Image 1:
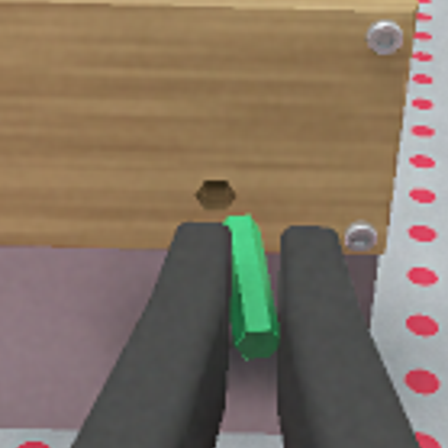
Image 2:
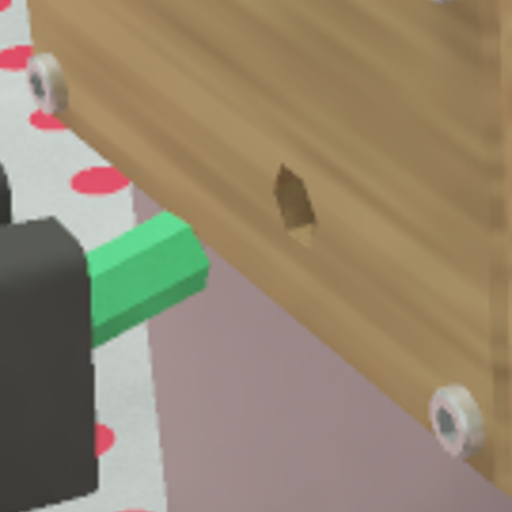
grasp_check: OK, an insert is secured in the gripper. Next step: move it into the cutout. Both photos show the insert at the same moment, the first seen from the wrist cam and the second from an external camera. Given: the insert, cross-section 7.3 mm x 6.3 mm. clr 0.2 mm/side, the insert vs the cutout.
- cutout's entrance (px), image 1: [215, 195]
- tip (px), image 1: [238, 228]
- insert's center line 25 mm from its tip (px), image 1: [257, 340]
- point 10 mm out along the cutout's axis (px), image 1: [216, 227]
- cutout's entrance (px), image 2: [295, 206]
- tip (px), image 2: [187, 248]
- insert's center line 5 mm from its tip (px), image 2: [139, 274]
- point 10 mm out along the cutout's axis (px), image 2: [194, 239]
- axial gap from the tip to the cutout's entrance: 12.6 mm
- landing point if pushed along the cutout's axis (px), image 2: [315, 207]
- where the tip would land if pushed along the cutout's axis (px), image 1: [236, 188]

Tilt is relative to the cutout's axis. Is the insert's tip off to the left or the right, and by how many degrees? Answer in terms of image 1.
The left, 5.1°

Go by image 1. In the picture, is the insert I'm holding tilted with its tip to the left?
Yes

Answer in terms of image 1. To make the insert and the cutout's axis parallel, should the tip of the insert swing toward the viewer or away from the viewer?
away

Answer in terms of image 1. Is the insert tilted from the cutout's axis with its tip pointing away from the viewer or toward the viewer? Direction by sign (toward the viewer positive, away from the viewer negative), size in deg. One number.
7.8

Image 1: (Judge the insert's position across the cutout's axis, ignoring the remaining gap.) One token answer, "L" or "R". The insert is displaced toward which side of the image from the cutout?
R

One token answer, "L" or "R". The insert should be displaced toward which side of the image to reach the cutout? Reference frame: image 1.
L

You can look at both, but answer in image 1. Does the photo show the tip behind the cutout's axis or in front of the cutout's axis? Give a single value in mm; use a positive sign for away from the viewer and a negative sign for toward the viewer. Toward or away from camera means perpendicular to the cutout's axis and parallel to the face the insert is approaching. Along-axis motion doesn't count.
-1.4

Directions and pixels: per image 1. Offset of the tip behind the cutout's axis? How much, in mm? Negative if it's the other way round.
-1.4

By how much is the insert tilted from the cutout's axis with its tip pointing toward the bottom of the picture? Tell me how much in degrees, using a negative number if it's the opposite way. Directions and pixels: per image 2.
-9.3
